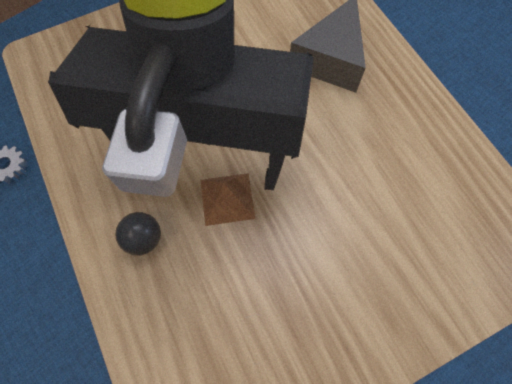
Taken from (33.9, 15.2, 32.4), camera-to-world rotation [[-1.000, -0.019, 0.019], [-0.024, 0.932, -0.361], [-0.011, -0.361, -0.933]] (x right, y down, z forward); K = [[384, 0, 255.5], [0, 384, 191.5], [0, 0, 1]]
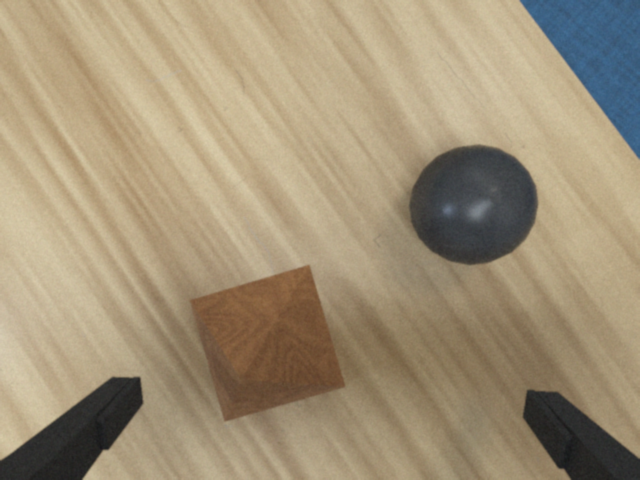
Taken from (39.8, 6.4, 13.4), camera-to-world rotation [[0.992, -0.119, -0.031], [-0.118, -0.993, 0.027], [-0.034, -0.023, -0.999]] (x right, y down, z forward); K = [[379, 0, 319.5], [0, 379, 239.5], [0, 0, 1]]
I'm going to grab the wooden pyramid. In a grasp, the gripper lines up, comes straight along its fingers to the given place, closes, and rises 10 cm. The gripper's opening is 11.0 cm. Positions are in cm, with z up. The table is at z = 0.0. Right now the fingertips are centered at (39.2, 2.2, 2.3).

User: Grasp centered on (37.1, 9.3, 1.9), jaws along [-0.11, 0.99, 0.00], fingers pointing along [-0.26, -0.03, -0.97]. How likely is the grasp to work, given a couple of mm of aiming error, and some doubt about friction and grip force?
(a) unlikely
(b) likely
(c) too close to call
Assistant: a
